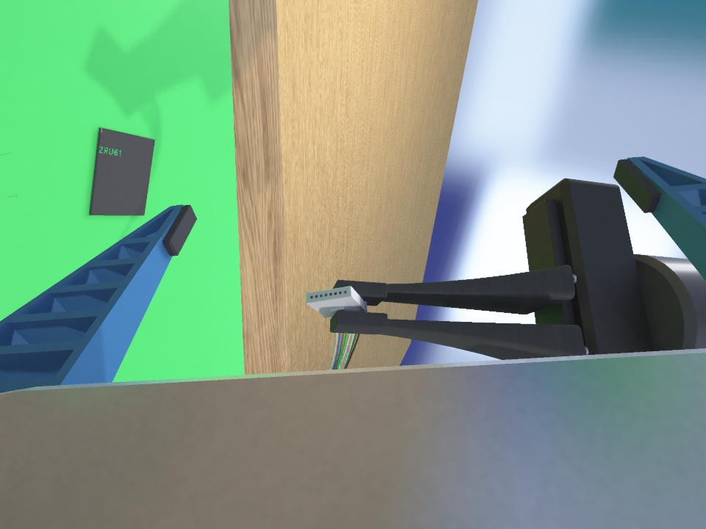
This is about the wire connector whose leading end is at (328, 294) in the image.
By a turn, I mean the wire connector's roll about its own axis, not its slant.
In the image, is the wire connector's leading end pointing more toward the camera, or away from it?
Toward
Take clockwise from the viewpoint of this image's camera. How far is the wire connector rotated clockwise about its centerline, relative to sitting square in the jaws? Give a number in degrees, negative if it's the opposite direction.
-6
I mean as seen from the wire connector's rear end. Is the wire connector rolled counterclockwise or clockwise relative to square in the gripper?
Clockwise
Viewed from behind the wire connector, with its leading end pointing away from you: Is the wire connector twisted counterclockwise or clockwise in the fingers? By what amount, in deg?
Clockwise, 6°
